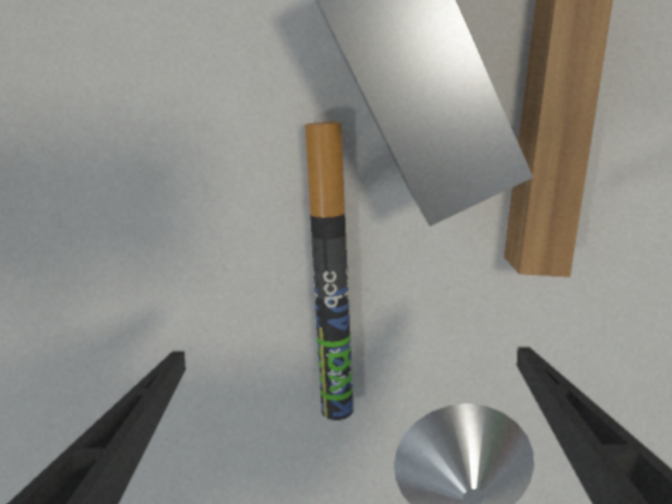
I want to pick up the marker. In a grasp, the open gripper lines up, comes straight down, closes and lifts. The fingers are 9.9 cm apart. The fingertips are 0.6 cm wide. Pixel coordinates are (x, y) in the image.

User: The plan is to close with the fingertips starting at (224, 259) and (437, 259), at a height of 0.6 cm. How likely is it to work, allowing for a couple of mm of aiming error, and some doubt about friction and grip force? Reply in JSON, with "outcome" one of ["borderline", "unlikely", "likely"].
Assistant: {"outcome": "likely"}
